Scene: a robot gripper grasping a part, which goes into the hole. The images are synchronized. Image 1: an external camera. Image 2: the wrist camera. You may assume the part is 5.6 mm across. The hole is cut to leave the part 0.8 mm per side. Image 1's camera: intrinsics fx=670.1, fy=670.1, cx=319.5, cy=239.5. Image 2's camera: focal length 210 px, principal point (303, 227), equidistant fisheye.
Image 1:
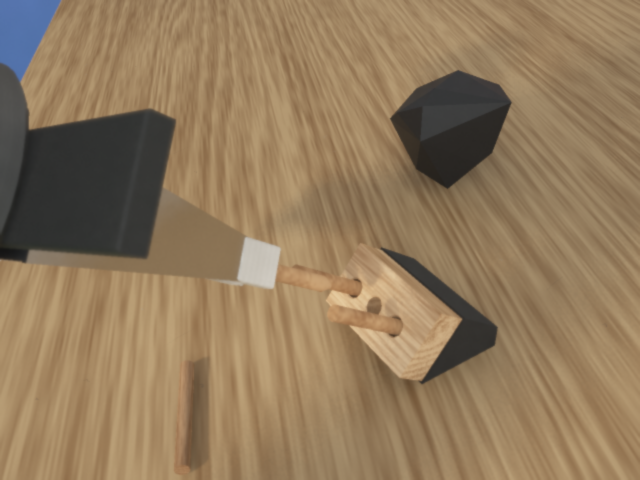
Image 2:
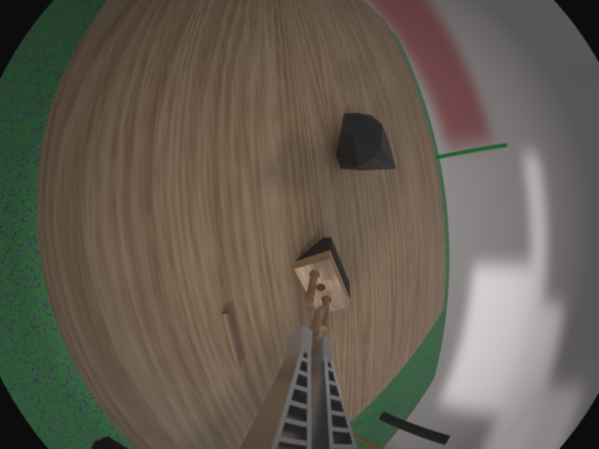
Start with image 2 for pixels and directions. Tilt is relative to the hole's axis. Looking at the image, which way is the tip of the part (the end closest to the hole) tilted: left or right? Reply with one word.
right
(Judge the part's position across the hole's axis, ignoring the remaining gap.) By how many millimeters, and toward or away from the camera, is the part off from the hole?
2.6 mm toward the camera.
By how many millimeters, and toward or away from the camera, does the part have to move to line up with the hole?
2.6 mm away from the camera.
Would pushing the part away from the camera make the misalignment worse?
No
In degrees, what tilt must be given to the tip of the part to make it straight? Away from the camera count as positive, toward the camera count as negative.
-3.9°
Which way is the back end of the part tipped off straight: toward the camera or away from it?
The back end is tipped toward the camera.
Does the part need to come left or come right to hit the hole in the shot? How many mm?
Left, 2.2 mm
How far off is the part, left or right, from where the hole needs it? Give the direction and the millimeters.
2.2 mm right
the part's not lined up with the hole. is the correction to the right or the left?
to the left
